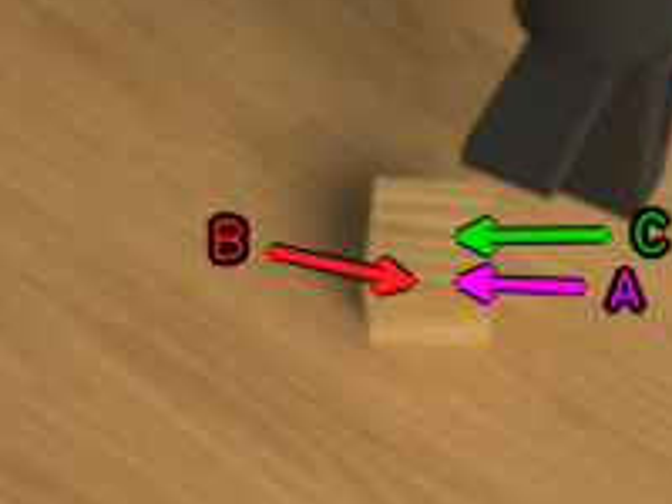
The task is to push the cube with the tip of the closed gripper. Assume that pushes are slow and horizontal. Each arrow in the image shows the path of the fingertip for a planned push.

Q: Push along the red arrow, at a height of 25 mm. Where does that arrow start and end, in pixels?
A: From (273, 251) to (407, 281)

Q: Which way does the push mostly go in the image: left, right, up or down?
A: right

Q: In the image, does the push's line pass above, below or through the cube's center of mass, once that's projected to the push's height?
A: Below it

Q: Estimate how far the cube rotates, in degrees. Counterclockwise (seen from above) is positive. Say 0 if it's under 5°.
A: 34
